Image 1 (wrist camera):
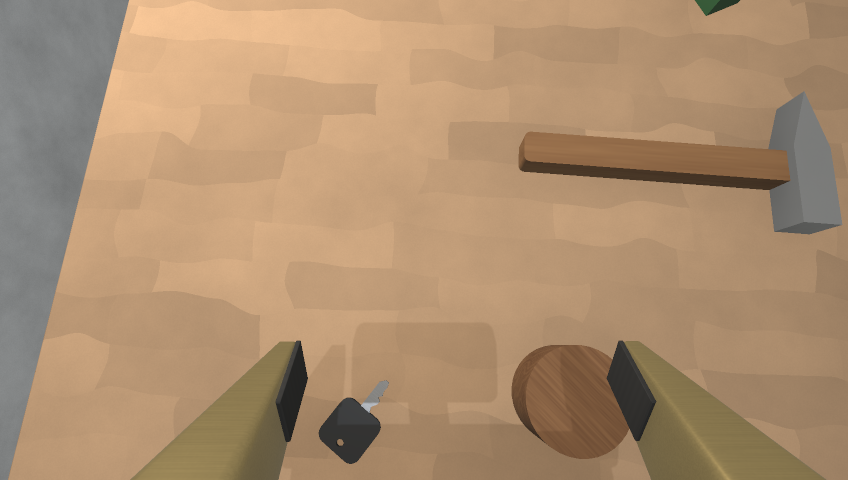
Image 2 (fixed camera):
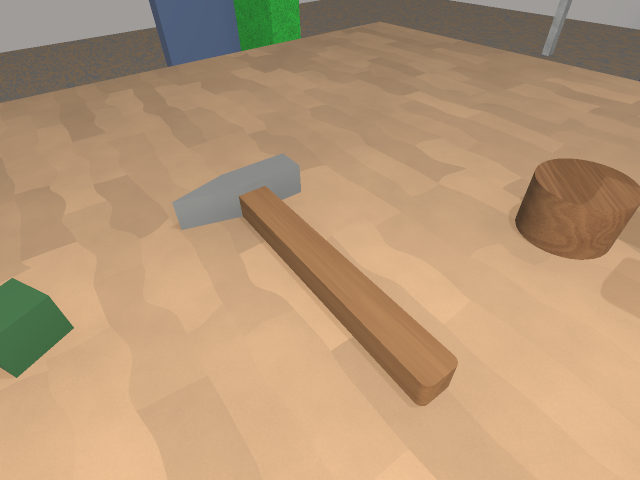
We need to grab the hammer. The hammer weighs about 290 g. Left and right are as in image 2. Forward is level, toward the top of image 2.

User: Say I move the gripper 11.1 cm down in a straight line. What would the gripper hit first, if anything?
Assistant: The wooden cylinder
